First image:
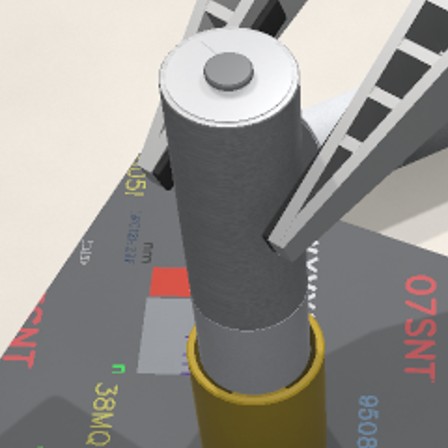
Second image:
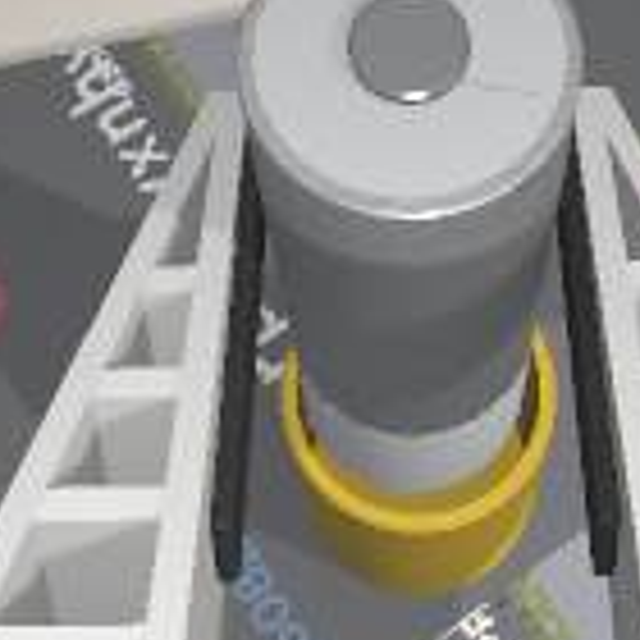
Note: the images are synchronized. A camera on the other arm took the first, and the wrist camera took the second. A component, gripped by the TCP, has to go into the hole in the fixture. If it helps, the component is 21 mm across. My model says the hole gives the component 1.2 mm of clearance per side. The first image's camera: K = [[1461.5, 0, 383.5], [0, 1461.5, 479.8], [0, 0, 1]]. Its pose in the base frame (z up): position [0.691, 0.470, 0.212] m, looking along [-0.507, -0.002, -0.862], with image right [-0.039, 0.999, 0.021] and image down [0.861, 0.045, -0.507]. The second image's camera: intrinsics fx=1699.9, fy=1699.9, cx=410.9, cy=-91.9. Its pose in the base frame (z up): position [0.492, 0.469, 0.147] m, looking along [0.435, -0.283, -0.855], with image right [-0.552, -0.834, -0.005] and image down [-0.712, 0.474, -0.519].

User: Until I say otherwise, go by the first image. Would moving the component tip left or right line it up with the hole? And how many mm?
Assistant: Right, 0.1 mm
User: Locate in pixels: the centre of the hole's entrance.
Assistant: (255, 346)
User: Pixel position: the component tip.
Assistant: (255, 350)
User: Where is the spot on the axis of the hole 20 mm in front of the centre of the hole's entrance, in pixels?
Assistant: (249, 280)
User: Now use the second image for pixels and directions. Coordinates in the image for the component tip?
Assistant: (413, 379)
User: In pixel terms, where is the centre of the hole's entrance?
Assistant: (418, 387)
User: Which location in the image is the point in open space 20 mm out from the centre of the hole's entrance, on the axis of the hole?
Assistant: (418, 322)
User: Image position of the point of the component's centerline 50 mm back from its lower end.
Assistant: (410, 178)
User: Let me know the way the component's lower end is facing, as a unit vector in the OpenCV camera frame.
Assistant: [0.00, 0.52, 0.85]
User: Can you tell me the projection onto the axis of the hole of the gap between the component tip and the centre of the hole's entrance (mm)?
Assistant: 0.2 mm
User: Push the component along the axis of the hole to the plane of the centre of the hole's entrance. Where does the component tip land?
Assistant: (413, 379)
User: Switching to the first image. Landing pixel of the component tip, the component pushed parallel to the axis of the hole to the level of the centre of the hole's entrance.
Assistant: (255, 350)
